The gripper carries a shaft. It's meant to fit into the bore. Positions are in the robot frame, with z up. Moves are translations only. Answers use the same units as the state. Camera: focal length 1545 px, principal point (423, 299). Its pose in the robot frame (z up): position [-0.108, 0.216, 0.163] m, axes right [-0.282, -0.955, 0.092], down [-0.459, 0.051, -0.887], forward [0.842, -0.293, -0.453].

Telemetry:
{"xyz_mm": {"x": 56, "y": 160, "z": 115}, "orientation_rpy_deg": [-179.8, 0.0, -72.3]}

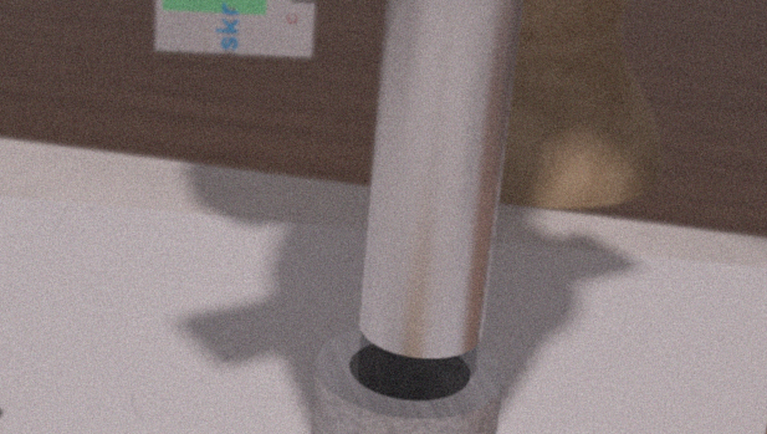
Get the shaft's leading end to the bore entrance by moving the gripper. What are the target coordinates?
{"x": 57, "y": 160, "z": 108}
